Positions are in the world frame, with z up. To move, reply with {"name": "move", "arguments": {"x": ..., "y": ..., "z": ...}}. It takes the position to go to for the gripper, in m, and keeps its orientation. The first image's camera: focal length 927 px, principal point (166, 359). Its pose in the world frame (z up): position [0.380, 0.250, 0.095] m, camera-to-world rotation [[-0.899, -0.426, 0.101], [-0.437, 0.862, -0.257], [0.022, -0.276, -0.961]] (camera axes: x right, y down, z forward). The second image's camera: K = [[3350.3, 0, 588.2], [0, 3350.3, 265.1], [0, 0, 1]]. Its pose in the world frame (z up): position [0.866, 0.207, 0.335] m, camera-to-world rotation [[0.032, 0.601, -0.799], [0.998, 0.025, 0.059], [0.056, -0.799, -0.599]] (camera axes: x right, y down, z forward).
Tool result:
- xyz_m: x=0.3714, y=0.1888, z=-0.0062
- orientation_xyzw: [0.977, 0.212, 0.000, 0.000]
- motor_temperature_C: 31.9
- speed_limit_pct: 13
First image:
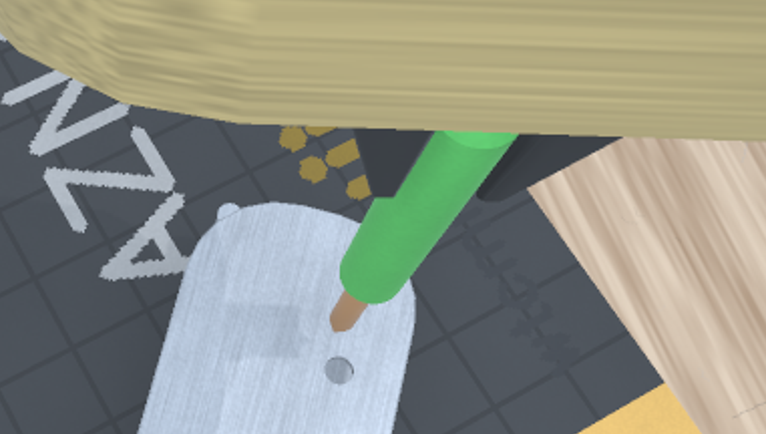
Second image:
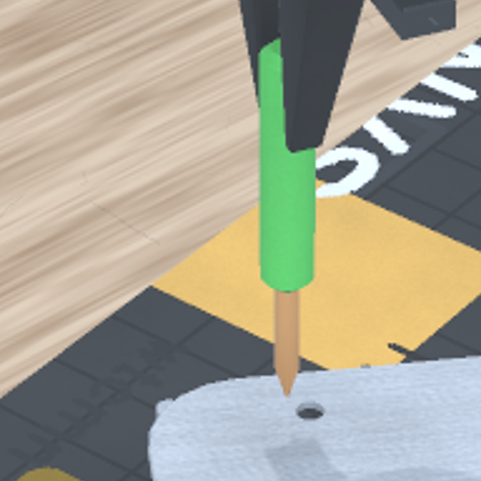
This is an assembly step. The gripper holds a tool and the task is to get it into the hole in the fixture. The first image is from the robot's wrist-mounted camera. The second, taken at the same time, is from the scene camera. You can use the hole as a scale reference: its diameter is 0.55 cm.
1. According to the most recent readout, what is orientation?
[0.977, 0.212, 0.000, 0.000]
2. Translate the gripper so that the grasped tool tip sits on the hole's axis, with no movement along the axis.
{"name": "move", "arguments": {"x": 0.3672, "y": 0.1931, "z": -0.0062}}
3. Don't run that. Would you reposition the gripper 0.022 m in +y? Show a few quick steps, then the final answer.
Now at x=0.3714, y=0.1888, z=-0.0062
Move by x=0.0000, y=0.0220, z=0.0000
x: 0.3714 + 0.0000 = 0.3714
y: 0.1888 + 0.0220 = 0.2108
z: -0.0062 + 0.0000 = -0.0062
=> {"name": "move", "arguments": {"x": 0.3714, "y": 0.2108, "z": -0.0062}}
